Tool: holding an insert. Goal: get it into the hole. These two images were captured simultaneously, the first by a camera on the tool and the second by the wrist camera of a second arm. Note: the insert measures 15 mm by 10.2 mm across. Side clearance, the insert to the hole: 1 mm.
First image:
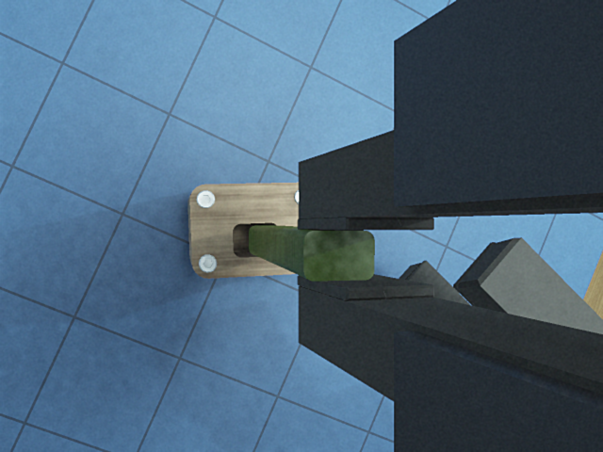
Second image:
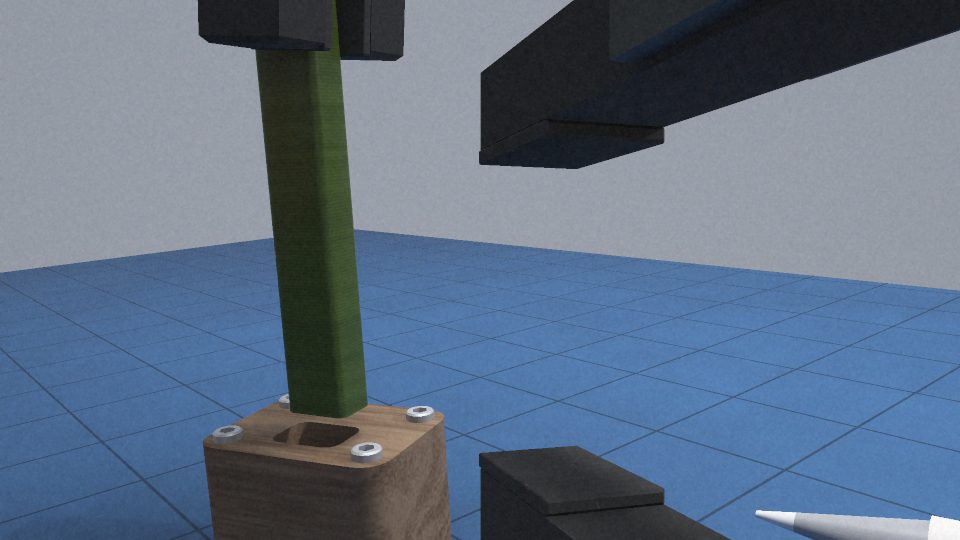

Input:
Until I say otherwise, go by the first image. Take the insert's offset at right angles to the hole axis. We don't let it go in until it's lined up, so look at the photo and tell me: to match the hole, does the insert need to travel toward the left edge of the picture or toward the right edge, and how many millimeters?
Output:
Toward the left edge, 4.0 mm
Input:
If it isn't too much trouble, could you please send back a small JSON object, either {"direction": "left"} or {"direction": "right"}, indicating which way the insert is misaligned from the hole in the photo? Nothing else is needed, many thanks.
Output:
{"direction": "right"}
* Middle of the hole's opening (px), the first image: (256, 240)
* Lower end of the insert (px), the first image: (269, 240)
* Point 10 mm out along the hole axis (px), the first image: (260, 241)
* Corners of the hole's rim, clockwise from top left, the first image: (232, 224), (278, 222), (279, 255), (233, 258)
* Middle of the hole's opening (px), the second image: (316, 434)
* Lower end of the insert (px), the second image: (329, 407)
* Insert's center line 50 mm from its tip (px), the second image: (308, 174)
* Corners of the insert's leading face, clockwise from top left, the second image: (286, 411), (315, 396), (371, 403), (343, 419)
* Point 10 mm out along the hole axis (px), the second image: (312, 390)
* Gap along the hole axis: 6.4 mm
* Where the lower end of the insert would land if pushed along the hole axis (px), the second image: (331, 435)
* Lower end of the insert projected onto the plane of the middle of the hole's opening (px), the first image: (267, 239)
